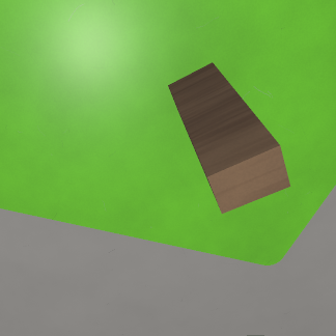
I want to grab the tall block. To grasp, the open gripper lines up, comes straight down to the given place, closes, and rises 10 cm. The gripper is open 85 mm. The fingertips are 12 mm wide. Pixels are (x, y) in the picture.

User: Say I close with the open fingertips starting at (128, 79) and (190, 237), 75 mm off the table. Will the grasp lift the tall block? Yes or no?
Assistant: No
